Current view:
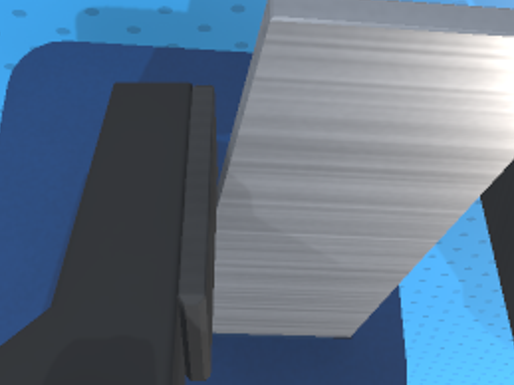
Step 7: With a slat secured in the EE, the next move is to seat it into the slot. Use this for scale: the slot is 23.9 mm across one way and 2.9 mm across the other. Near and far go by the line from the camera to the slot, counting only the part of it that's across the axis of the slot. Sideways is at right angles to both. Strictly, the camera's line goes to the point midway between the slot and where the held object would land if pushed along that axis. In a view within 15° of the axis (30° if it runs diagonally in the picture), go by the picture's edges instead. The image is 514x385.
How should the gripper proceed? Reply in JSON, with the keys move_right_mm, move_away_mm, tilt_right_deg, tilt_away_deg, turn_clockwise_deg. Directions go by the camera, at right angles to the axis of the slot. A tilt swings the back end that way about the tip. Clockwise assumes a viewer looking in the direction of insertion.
{"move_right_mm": 0.0, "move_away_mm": 0.0, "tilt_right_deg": 0, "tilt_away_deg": 0, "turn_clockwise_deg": 0}
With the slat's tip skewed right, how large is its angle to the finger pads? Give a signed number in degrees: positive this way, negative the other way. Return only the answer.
-7.5
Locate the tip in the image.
(266, 326)
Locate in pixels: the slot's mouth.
(266, 326)
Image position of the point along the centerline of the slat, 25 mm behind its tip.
(298, 272)
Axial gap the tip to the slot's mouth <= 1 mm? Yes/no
yes
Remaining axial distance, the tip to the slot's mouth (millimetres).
0.2 mm
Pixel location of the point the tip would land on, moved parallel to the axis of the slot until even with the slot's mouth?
(266, 326)
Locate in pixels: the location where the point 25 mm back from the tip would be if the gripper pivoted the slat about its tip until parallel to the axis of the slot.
(298, 272)
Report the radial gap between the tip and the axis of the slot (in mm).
0.1 mm
